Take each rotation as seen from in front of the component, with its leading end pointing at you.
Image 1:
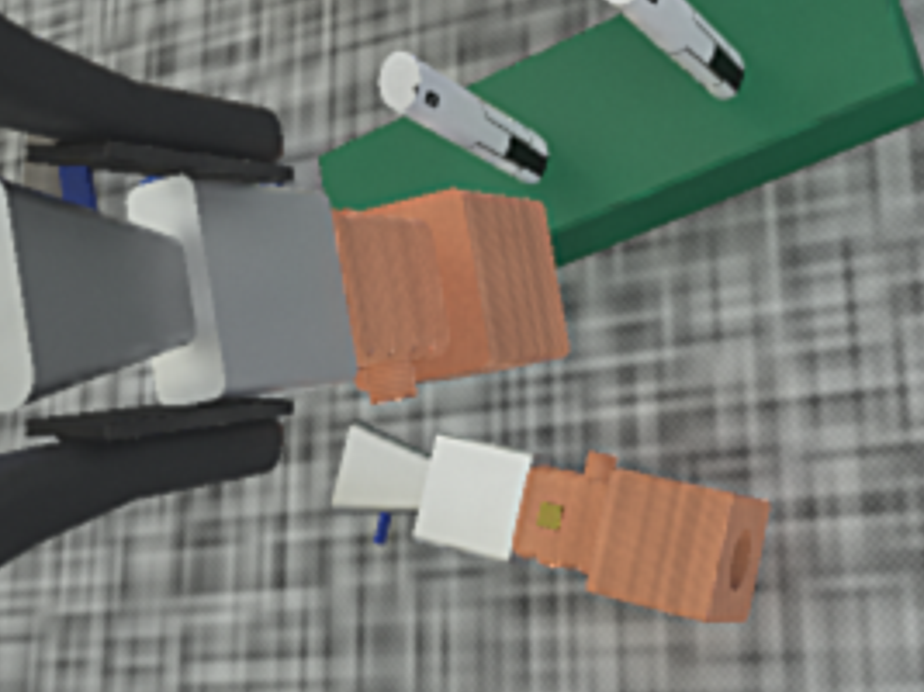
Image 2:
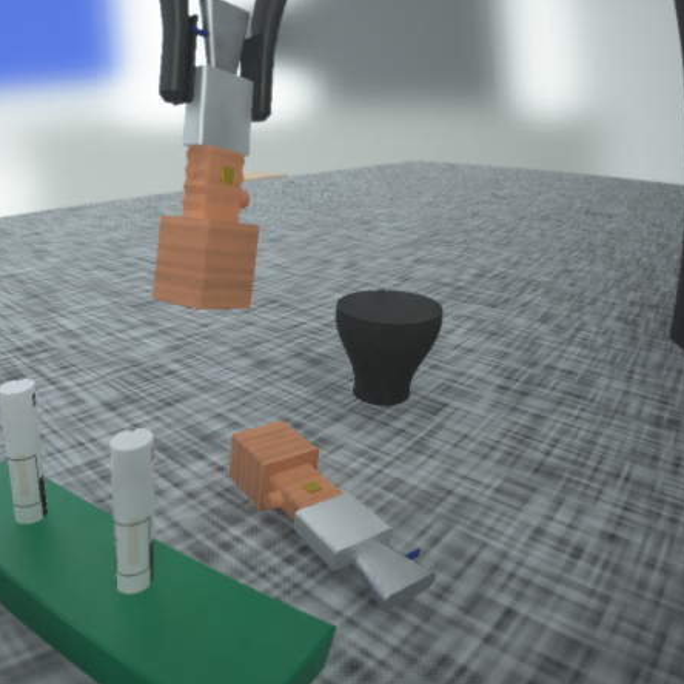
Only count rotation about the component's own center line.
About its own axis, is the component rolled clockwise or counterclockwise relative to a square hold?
clockwise
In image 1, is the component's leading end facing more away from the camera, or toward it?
away
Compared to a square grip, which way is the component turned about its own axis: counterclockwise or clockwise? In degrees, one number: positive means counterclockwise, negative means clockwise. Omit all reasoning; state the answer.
-11
